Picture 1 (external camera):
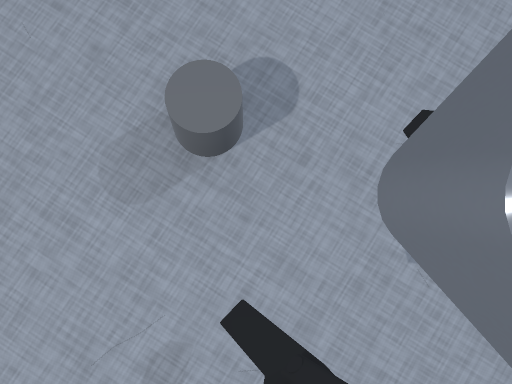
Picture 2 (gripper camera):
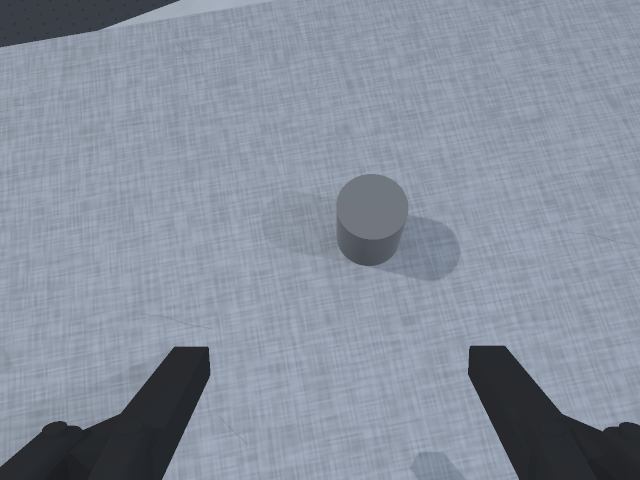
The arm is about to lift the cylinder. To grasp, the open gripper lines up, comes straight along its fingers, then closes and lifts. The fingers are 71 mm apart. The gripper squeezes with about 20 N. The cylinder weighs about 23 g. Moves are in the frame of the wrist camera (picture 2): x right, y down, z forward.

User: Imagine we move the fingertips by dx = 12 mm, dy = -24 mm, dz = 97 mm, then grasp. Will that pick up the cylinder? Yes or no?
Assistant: No

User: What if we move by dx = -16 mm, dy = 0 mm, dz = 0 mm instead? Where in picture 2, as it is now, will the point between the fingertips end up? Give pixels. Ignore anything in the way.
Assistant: [280, 361]

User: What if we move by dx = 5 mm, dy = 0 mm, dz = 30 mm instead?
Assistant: [351, 341]
